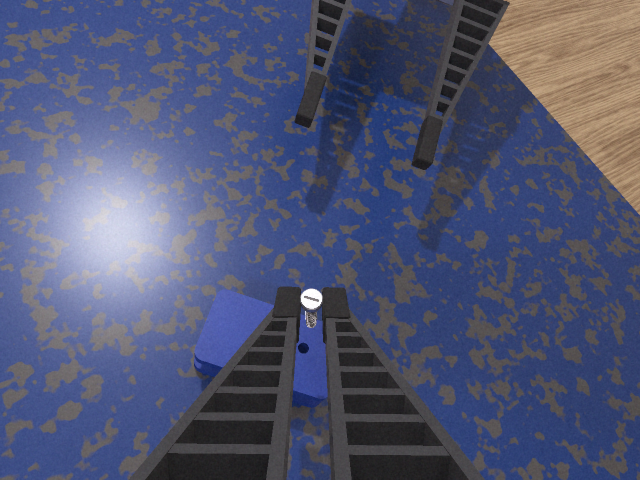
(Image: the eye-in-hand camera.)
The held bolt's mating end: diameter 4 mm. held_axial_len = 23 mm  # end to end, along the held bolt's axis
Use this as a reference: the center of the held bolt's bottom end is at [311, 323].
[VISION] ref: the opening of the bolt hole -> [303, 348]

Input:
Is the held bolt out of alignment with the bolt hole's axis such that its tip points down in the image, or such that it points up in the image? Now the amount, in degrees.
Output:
0°
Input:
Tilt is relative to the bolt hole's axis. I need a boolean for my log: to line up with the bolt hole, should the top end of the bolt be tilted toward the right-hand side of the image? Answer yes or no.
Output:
yes
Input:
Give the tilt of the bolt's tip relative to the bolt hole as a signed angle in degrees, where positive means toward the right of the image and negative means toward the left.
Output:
+12°
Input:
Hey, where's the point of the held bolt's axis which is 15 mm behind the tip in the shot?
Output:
[311, 308]
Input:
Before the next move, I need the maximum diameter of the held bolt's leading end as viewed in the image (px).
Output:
10
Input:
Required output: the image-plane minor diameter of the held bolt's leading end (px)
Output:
10
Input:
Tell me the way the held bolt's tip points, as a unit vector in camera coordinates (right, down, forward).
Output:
[-0.02, 0.48, 0.88]
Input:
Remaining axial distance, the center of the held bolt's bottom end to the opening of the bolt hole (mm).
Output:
32.5 mm
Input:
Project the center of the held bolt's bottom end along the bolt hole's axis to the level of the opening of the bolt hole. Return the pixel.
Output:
[295, 348]
